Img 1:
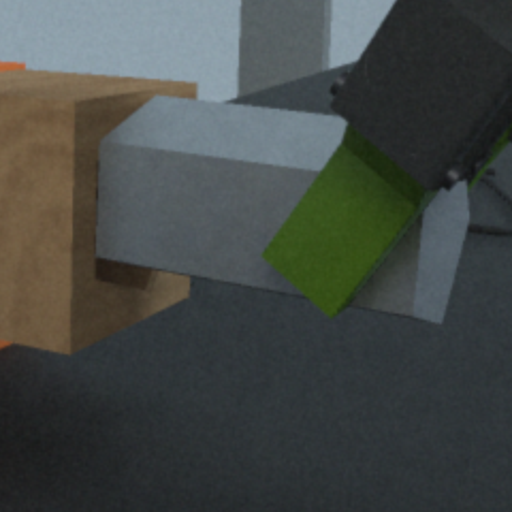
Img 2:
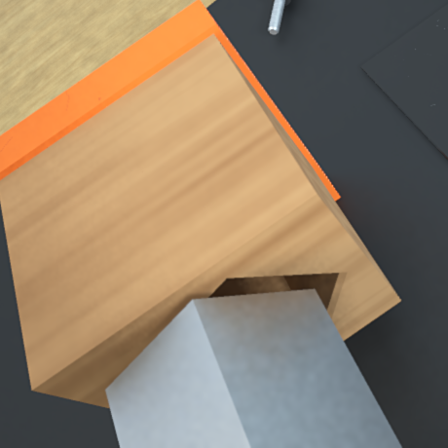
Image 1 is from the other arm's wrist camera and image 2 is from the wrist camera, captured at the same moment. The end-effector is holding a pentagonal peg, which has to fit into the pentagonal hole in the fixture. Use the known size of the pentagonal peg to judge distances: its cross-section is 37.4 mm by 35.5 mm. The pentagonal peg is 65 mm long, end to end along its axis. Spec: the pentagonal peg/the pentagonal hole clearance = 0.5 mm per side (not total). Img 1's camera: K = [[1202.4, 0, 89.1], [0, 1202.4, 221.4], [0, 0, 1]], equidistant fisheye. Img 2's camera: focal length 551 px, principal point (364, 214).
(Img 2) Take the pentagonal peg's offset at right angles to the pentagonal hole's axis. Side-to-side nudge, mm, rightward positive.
6 mm
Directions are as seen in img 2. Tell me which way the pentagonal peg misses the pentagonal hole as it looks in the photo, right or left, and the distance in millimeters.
Left, 6 millimeters
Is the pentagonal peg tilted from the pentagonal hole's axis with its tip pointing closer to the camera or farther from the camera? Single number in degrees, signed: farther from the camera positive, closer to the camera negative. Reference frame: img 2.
-1
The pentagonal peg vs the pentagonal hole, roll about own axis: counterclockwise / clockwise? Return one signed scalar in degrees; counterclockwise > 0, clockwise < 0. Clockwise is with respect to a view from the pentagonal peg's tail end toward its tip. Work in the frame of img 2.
0
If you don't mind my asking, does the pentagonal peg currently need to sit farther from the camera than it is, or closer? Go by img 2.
farther
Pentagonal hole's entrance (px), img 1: (138, 209)
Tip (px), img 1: (137, 187)
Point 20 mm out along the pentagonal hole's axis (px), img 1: (223, 221)
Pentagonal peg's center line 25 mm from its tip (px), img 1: (247, 204)
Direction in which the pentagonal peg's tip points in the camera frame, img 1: [-0.85, -0.15, 0.51]
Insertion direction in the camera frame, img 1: [-0.85, -0.13, 0.50]
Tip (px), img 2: (223, 350)
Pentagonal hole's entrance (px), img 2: (253, 336)
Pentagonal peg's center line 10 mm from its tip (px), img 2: (243, 399)
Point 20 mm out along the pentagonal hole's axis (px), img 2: (297, 432)
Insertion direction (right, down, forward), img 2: [-0.48, -0.69, 0.55]
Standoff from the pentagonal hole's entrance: 2 mm
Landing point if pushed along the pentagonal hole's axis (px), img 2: (220, 341)
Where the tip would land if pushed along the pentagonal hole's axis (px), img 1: (129, 186)
